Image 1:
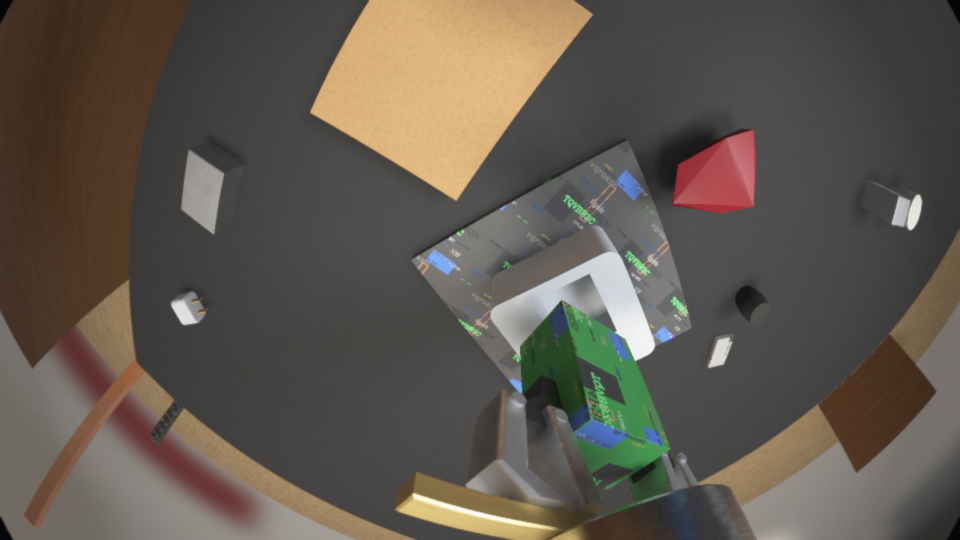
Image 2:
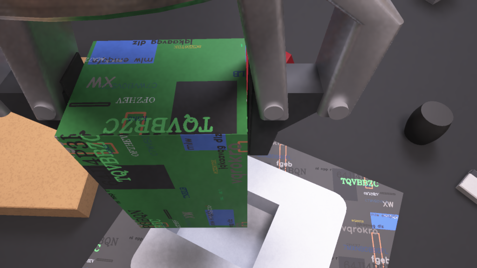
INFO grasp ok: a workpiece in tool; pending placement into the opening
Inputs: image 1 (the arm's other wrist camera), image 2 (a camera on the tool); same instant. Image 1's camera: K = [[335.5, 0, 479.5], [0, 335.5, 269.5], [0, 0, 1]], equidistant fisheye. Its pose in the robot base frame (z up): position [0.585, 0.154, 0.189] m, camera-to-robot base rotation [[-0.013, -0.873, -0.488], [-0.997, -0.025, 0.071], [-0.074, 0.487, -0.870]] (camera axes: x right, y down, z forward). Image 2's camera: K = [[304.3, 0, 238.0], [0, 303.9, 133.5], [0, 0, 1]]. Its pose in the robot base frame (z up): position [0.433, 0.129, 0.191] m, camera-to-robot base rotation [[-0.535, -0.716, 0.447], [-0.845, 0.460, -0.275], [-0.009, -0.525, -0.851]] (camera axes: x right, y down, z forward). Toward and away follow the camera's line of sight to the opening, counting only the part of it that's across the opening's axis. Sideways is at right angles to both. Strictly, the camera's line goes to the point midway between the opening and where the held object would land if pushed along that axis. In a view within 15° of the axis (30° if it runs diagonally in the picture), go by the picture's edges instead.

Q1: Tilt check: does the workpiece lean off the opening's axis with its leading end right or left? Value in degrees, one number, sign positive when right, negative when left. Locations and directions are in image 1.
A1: -1.4
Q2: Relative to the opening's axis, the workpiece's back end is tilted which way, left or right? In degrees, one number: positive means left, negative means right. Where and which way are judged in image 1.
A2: -1.4
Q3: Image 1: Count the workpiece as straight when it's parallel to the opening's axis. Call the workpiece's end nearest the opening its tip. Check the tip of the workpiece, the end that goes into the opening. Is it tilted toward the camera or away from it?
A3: Away from it
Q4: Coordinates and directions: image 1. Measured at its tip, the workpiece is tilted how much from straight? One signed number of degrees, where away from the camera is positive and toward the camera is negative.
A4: +2.2°
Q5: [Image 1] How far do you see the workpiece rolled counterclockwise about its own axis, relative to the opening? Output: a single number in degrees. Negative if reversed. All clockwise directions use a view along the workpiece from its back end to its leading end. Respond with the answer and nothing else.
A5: 25.9
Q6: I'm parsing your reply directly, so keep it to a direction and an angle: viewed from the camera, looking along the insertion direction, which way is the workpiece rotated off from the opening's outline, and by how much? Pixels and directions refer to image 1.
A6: counterclockwise 25.9°
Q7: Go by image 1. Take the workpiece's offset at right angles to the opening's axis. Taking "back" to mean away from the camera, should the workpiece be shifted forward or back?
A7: back
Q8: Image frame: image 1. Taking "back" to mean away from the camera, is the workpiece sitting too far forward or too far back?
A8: too far forward
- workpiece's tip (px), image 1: (574, 343)
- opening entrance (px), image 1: (576, 317)
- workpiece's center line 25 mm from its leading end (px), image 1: (583, 380)
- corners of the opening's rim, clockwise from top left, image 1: (530, 302), (589, 273), (617, 331), (564, 354)
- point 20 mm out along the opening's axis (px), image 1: (582, 341)
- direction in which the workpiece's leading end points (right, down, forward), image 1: [0.06, -0.45, 0.89]
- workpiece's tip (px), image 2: (197, 190)
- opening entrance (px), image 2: (223, 216)
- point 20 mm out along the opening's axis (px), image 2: (221, 203)
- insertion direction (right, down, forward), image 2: [0.01, 0.52, 0.85]
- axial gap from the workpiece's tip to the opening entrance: 29.4 mm
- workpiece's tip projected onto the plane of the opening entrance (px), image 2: (204, 212)
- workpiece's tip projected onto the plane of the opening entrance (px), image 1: (565, 307)
